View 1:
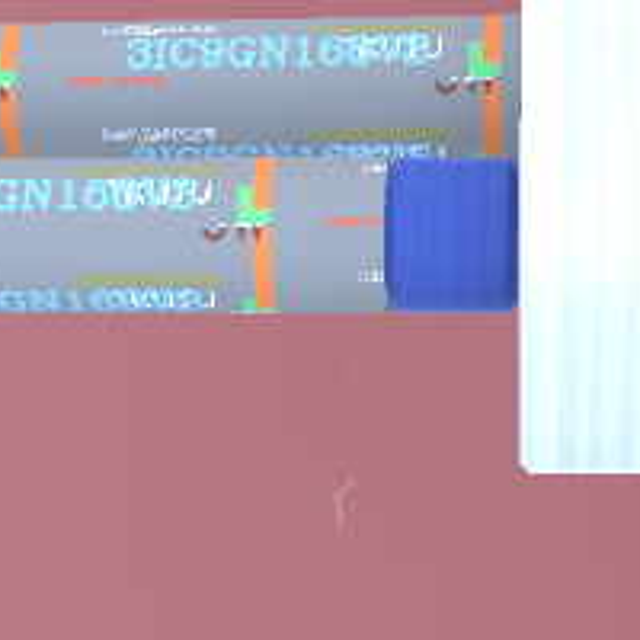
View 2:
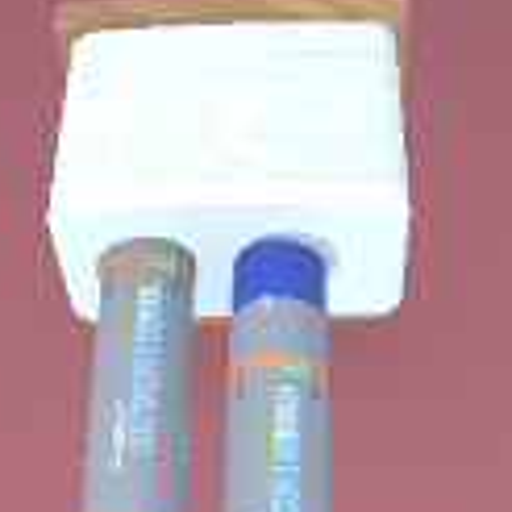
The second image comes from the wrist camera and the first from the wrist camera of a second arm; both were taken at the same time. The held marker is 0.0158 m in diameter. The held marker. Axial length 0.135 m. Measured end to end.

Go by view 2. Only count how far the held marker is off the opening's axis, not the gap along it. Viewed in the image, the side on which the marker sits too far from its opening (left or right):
Left
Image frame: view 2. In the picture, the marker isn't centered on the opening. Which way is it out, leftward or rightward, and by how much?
Leftward, 2 mm
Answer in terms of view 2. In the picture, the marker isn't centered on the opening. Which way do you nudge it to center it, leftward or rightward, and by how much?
Rightward, 2 mm
